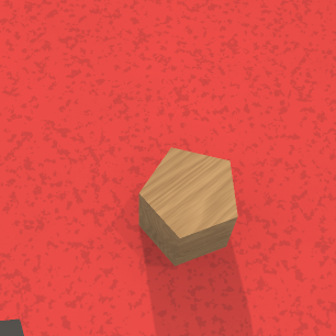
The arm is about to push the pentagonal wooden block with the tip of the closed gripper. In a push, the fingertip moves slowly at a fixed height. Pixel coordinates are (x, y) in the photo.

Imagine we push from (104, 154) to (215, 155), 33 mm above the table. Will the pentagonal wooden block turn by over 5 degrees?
Yes
